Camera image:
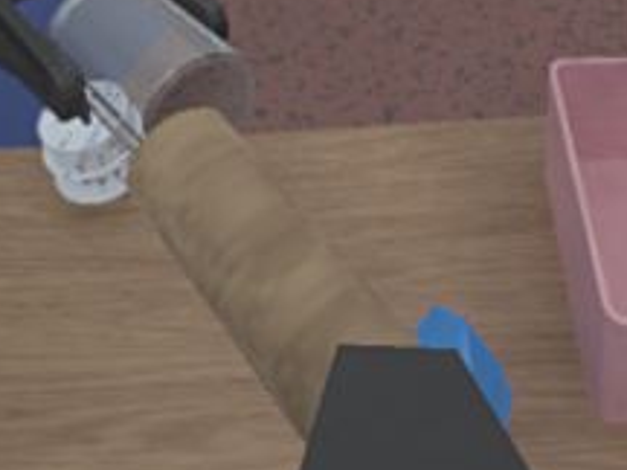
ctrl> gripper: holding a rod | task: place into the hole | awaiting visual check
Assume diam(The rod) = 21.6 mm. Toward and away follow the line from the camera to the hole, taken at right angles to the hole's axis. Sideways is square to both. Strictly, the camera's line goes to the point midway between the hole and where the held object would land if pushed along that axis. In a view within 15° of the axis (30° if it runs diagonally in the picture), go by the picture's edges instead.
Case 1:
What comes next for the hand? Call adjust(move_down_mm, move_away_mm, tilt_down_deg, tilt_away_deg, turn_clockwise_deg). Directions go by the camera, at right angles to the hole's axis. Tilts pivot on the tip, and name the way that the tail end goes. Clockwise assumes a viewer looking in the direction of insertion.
adjust(-7.7, 4.1, -6, -10, 0)
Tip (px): (170, 146)
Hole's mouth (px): (199, 116)
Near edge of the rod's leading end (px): (151, 130)
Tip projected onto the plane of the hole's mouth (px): (161, 136)
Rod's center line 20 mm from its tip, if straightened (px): (233, 209)
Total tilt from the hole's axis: 11 degrees
